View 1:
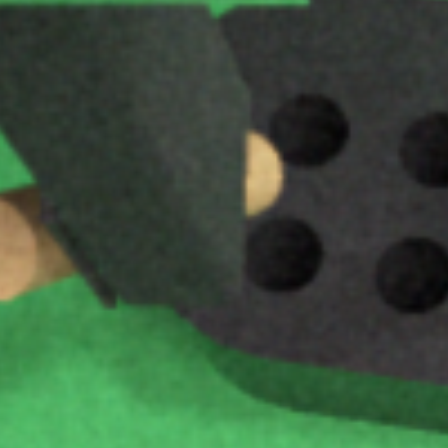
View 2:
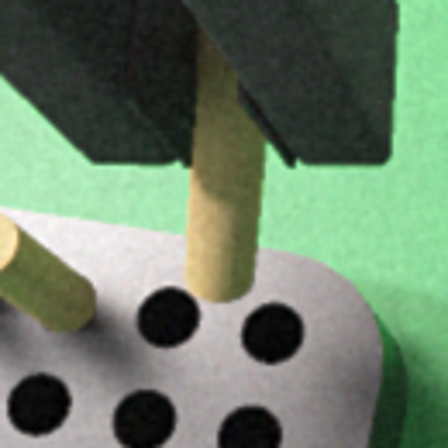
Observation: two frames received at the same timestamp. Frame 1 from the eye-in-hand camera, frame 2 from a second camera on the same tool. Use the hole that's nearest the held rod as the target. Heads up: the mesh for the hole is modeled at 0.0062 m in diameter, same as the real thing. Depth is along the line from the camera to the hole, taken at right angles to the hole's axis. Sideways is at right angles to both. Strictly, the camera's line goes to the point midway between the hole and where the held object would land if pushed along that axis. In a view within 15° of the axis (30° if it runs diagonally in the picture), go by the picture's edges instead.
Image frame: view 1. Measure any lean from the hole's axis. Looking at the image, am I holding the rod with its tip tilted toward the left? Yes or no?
No

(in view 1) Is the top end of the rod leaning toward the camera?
Yes

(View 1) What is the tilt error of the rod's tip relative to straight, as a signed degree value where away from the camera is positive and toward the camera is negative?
+19°

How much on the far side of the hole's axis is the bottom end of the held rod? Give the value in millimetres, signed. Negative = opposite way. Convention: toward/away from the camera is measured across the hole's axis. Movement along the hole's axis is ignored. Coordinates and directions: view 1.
-1
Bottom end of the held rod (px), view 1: (240, 172)
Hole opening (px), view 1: (282, 255)
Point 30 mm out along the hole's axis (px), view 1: (208, 105)
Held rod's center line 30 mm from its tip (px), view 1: (29, 237)
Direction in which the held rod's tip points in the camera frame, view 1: [0.23, -0.22, 0.95]
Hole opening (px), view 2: (272, 333)
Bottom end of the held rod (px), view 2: (219, 277)
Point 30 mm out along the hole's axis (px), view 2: (187, 249)
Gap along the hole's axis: 19 mm
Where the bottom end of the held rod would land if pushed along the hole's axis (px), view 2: (270, 327)
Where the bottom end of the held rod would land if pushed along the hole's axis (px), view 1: (285, 262)
